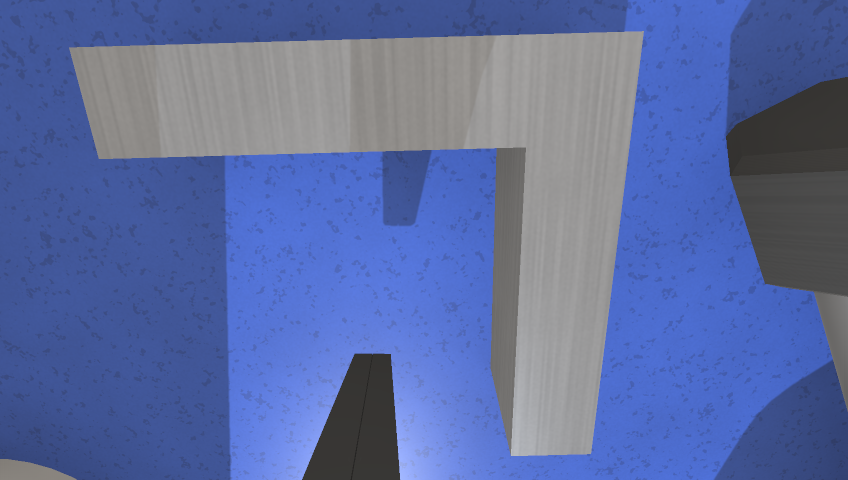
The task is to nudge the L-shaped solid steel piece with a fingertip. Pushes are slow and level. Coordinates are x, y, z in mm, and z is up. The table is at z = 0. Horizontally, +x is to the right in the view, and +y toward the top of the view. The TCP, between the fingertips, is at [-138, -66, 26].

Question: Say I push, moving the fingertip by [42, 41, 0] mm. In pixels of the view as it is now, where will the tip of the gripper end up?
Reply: [571, 211]

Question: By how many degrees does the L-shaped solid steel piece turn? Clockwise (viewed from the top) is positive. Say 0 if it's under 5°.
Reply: -18
